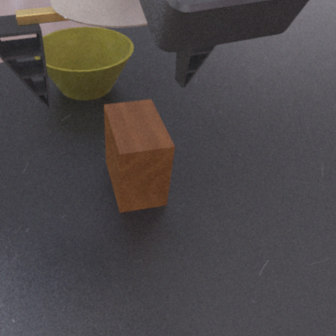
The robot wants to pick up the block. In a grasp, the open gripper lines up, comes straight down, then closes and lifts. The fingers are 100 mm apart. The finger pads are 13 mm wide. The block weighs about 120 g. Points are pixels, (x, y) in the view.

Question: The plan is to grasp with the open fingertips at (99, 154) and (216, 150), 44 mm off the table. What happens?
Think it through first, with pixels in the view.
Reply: Way in: clear.
The fingers overlap it by 24 mm from their tips.
Width at the pads: 45 mm
Once gripped, the pads press on it about 10° from head-on.
Weight: about 120 g
Center of mass: (135, 155), 9 mm horizontally from the middle of where it's gripped
The pads can hold that.
Answer: It's held firmly, and lifts cleanly.
